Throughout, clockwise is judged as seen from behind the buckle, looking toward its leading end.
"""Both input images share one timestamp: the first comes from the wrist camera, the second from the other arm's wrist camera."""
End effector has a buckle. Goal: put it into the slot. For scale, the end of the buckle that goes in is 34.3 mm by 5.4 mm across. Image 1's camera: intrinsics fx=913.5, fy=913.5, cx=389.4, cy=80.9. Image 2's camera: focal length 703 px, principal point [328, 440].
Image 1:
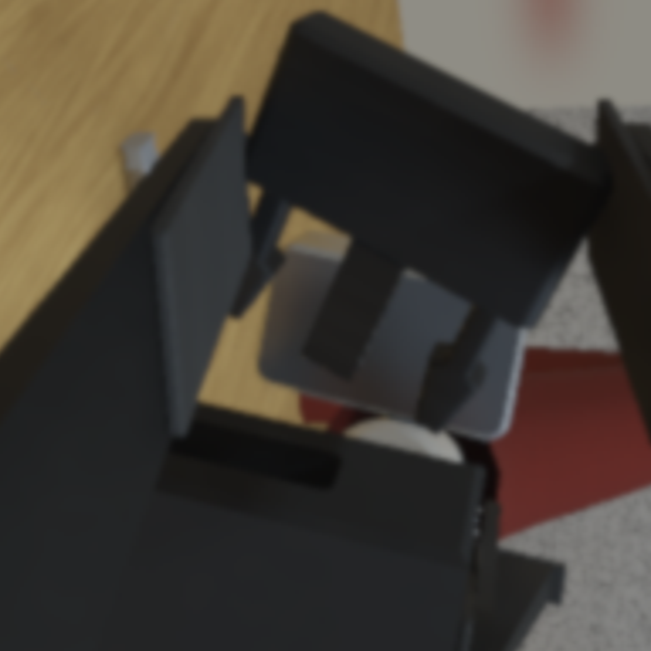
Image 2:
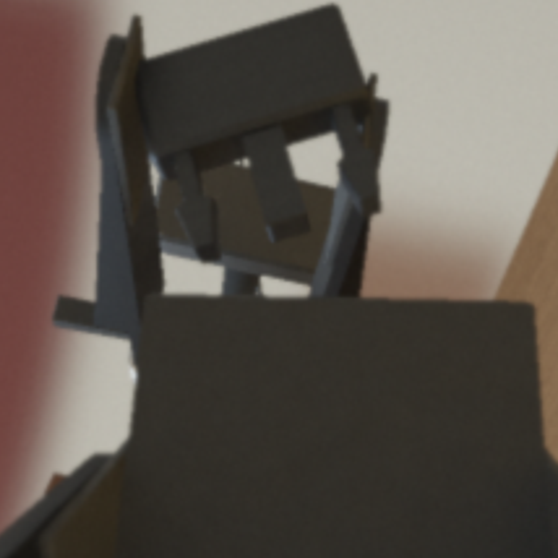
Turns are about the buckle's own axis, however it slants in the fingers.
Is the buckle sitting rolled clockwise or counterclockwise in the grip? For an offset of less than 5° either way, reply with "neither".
clockwise
